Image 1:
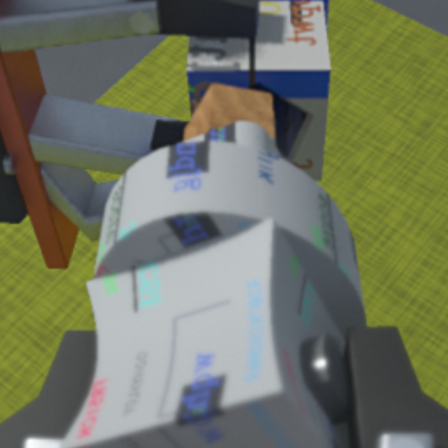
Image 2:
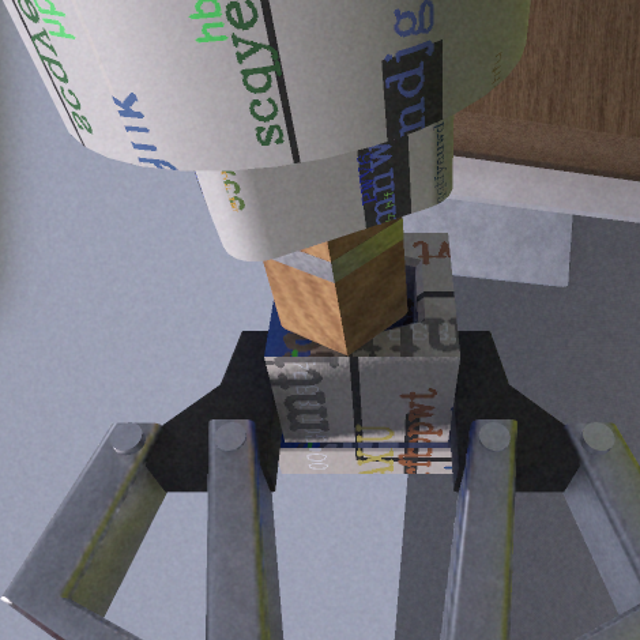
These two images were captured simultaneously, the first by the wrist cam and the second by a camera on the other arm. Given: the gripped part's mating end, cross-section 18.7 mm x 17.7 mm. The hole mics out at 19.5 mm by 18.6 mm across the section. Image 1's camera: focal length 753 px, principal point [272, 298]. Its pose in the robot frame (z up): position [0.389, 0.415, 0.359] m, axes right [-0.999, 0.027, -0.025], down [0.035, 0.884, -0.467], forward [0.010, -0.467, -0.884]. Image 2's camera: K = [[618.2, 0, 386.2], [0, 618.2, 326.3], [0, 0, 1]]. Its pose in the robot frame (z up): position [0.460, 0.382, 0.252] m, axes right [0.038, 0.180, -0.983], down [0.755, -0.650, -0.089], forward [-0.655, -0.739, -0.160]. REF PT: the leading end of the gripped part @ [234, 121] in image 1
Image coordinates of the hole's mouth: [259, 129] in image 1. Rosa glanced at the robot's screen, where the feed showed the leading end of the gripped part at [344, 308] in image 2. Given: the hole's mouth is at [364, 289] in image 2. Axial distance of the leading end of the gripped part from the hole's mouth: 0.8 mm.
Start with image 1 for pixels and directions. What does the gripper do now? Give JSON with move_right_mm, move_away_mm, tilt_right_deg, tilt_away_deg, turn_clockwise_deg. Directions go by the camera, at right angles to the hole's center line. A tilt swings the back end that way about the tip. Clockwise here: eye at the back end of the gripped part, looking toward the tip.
{"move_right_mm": 5.0, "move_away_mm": 2.8, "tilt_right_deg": -1, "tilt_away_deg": 4, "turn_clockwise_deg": 24}
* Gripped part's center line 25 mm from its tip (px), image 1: [234, 204]
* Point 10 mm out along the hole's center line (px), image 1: [259, 163]
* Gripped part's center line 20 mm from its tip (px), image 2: [326, 201]
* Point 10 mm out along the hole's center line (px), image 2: [362, 240]
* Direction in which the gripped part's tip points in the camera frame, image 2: [0.06, 0.66, 0.75]
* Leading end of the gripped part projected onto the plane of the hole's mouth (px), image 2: [344, 312]
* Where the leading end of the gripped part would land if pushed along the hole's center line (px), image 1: [234, 118]
